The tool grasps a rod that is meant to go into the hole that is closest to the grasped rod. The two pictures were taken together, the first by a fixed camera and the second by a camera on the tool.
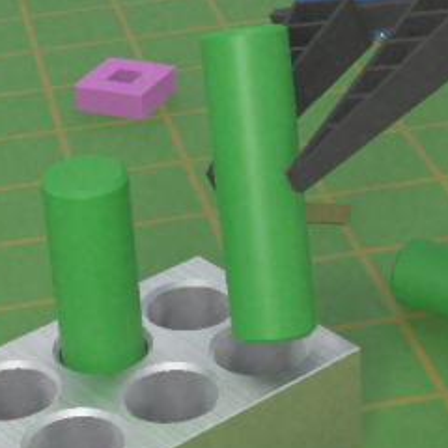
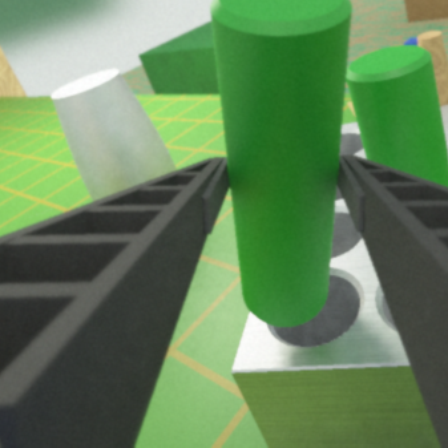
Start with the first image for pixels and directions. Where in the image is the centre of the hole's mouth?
[259, 346]
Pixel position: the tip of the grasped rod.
[275, 335]
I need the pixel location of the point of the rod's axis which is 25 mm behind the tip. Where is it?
[268, 266]
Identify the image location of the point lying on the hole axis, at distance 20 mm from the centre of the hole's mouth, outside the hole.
[257, 299]
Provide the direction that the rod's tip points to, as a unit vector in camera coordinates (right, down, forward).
[0.11, 0.98, 0.16]
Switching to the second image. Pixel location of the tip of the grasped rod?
[285, 289]
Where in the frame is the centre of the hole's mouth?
[314, 303]
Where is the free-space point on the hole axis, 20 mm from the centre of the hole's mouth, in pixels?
[298, 261]
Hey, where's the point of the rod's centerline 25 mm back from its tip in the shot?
[284, 244]
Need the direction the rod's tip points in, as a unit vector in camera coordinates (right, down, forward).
[0.00, 0.79, 0.61]
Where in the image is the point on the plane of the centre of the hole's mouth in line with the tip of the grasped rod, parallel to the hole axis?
[291, 306]
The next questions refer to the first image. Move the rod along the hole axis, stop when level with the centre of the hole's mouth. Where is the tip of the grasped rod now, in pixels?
[276, 355]
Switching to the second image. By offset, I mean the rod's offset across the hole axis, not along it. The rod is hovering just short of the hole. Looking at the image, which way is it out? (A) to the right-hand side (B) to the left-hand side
B
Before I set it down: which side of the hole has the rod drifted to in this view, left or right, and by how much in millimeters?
Left, 7.9 millimeters
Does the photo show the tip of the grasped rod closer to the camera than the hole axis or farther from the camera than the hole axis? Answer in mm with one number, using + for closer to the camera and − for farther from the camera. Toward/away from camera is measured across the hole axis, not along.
-2.8
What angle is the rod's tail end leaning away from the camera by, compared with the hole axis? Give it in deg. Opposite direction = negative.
-17
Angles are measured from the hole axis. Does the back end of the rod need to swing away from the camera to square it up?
Yes
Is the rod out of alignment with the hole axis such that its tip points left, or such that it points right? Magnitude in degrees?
12 deg left
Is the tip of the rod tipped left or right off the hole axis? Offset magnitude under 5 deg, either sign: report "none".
left
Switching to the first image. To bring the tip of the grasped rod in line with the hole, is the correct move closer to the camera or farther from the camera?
farther
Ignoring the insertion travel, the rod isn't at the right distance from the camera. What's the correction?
Move it farther from the camera.
